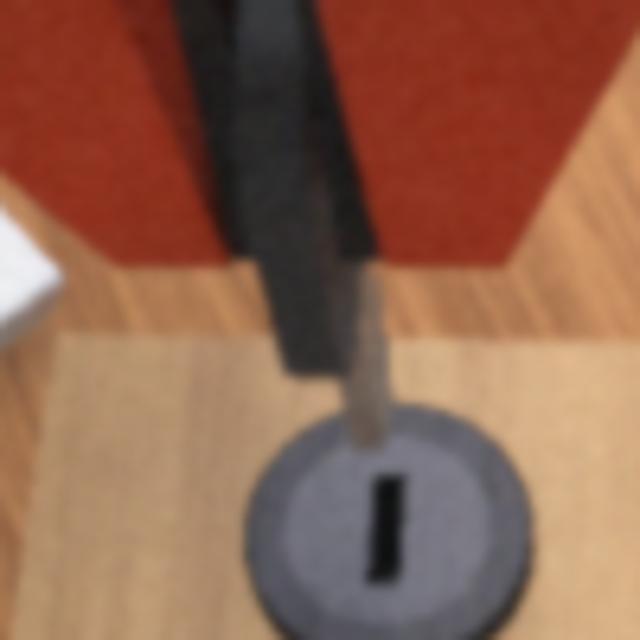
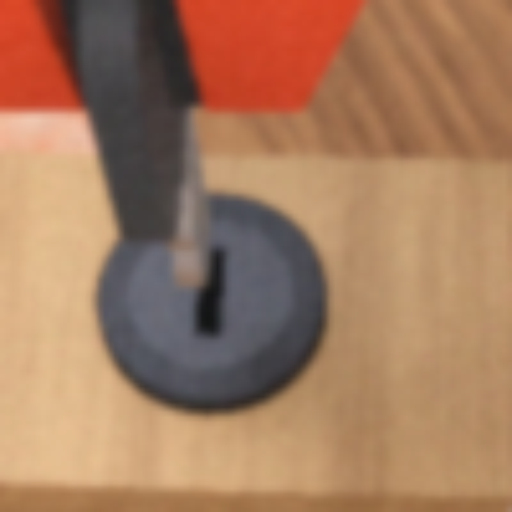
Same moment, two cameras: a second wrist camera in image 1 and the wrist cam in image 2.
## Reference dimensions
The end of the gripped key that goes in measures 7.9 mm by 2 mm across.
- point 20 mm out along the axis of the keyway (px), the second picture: [188, 174]
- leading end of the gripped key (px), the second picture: [196, 263]
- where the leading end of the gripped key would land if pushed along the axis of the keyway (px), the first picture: [390, 491]
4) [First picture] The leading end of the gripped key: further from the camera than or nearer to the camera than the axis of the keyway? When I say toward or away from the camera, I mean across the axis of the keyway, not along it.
further
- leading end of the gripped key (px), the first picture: [375, 415]
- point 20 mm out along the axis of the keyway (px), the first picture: [358, 384]
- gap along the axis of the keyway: 10.8 mm
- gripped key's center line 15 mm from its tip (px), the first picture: [352, 292]
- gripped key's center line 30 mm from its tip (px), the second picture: [154, 47]
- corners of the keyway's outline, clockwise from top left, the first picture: [373, 472], [408, 473], [400, 585], [365, 584]
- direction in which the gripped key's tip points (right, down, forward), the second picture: [-0.01, 0.46, 0.89]
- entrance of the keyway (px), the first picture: [387, 528]
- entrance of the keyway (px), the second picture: [210, 292]
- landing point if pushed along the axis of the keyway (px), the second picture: [207, 322]
